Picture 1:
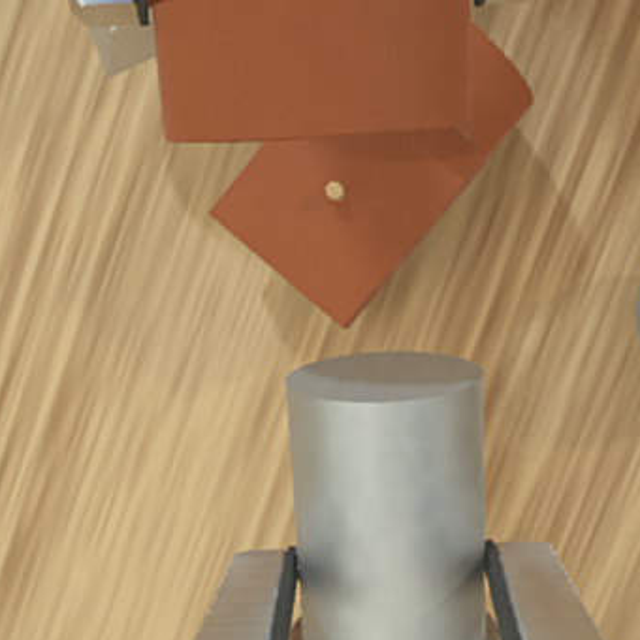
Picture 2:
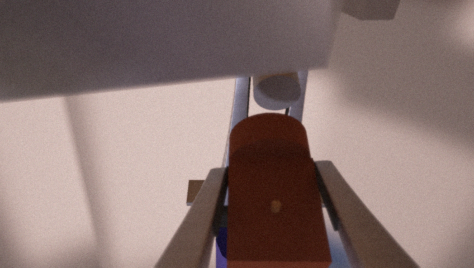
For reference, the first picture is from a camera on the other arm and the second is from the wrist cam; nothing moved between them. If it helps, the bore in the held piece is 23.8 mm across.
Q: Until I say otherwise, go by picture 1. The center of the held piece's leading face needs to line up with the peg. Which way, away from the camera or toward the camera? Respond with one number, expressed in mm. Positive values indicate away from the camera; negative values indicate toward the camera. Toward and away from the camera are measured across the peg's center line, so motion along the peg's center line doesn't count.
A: 0.3
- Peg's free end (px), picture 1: [383, 374]
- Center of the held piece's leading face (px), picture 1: [317, 131]
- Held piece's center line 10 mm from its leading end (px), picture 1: [312, 28]
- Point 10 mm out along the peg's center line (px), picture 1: [380, 285]
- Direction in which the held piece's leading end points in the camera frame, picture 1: [0.06, 0.95, 0.32]
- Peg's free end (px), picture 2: [277, 93]
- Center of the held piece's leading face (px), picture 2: [267, 138]
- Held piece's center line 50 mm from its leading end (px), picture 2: [277, 262]
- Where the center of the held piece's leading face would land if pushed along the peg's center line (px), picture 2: [264, 94]
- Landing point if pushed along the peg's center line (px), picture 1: [331, 378]
